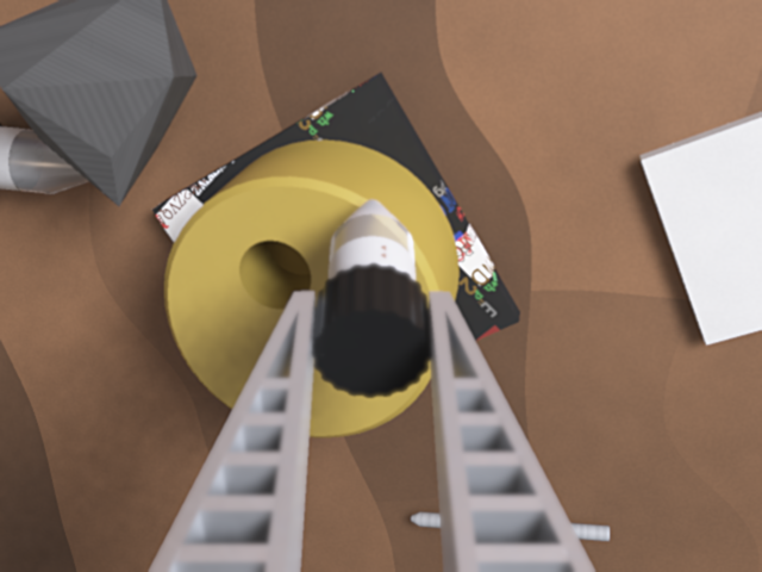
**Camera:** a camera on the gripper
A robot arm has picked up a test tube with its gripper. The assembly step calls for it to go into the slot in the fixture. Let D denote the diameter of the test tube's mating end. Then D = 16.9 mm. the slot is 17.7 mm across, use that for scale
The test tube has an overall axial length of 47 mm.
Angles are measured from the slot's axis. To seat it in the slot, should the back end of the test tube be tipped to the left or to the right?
left
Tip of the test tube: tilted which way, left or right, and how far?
11° to the left
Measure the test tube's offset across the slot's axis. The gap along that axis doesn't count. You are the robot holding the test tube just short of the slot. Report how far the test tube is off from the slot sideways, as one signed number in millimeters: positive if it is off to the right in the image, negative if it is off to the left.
+24 mm
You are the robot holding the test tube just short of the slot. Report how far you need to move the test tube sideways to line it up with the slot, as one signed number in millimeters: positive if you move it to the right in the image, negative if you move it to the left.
-24 mm
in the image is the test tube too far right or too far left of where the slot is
too far right
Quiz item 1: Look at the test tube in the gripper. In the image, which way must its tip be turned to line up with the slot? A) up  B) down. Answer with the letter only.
B
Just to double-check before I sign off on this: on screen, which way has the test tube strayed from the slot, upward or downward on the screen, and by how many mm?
Upward, 19 mm
